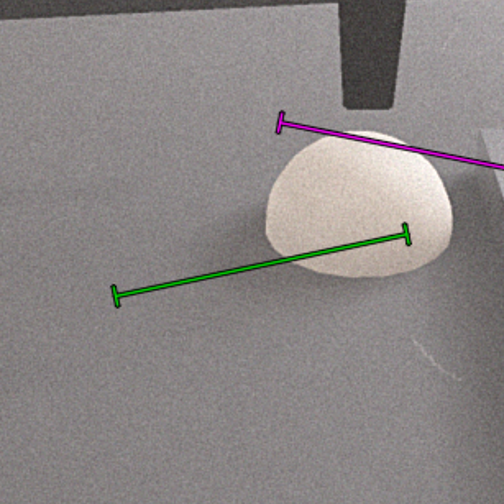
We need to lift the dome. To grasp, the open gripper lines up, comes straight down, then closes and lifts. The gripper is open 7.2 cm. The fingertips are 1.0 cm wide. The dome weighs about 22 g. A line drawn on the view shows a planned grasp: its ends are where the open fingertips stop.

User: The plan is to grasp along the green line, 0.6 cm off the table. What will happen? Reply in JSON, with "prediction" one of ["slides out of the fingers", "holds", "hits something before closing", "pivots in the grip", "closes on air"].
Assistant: {"prediction": "hits something before closing"}
